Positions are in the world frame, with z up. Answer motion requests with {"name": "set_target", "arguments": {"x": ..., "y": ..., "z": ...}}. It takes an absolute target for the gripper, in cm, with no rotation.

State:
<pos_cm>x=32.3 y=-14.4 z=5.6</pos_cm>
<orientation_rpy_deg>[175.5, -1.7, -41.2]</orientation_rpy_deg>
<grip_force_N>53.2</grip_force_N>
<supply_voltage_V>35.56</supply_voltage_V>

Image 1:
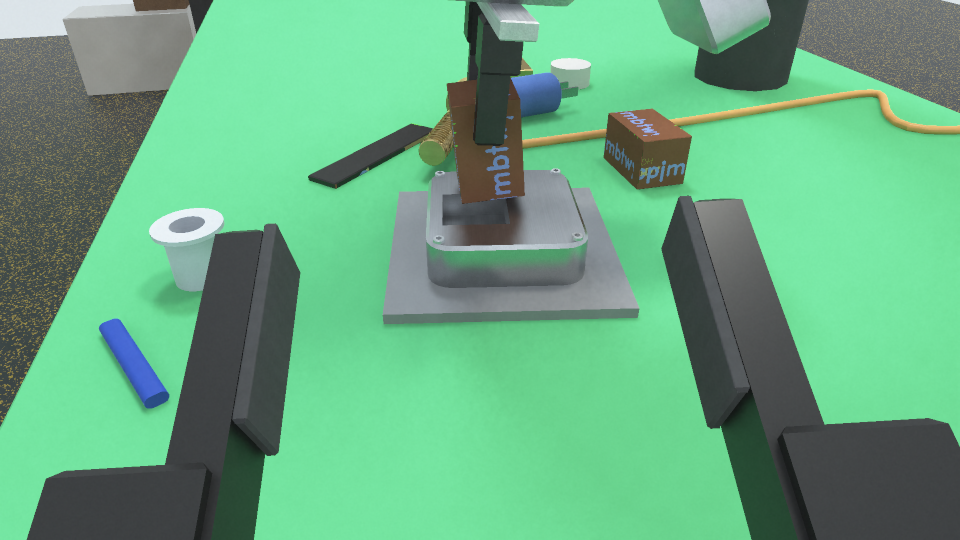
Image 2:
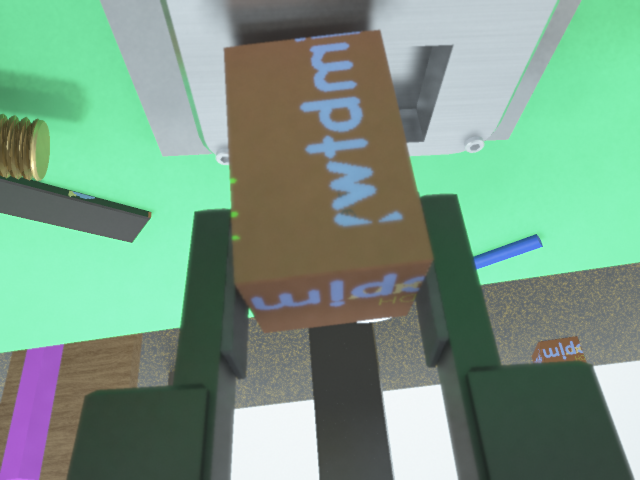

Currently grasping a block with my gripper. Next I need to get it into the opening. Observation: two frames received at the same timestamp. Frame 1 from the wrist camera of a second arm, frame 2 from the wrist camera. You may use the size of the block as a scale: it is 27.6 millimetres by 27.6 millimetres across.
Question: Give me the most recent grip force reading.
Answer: 53.2 N
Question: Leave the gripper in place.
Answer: {"name": "set_target", "arguments": {"x": 32.3, "y": -14.4, "z": 5.6}}
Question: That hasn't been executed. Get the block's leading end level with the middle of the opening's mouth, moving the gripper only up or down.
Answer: {"name": "set_target", "arguments": {"x": 32.3, "y": -14.4, "z": 5.2}}
